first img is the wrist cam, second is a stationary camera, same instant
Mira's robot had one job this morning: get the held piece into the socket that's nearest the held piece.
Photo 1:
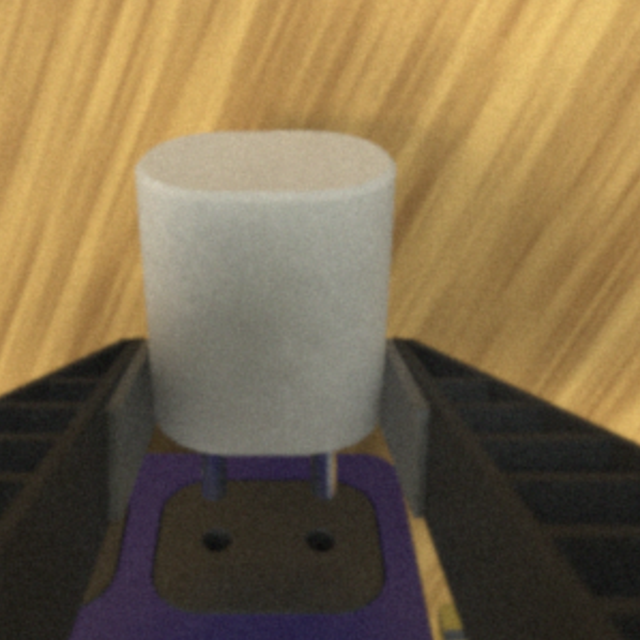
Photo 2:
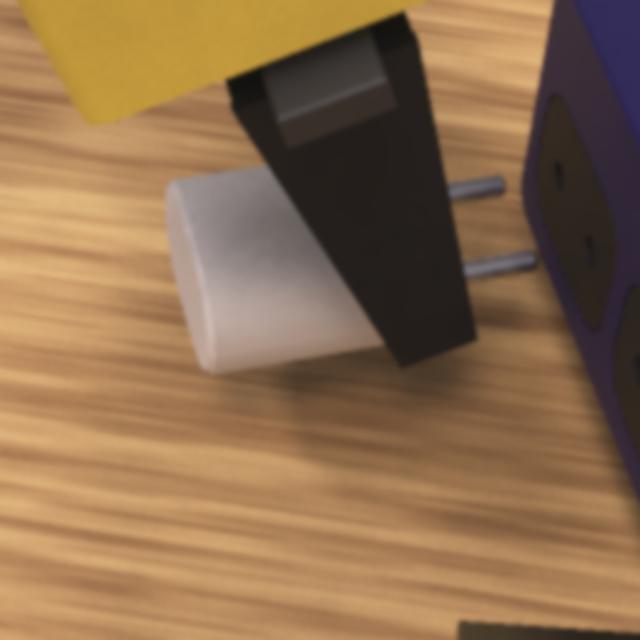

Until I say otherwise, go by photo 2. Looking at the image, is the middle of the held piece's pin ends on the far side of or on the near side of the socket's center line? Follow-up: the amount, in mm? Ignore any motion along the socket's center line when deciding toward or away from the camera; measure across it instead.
0.0 mm

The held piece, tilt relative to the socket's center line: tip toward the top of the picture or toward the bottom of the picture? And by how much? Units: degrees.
0°

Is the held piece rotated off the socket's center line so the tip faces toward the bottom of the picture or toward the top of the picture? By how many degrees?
0°

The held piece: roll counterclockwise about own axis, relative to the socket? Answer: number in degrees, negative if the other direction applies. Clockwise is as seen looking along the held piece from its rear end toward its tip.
0
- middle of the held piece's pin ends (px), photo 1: (268, 493)
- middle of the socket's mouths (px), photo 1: (268, 539)
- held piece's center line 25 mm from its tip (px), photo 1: (267, 377)
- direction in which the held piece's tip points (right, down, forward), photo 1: [0.01, 0.90, 0.44]
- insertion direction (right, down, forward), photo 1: [0.00, 0.90, 0.43]
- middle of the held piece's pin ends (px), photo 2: (518, 222)
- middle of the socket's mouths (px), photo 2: (574, 213)
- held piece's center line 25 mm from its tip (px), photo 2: (389, 244)
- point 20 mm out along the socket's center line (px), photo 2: (471, 230)
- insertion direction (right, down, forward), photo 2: [0.97, -0.18, 0.17]
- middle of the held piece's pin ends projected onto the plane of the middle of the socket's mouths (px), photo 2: (574, 213)
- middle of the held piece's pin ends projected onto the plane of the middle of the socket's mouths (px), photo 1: (268, 540)
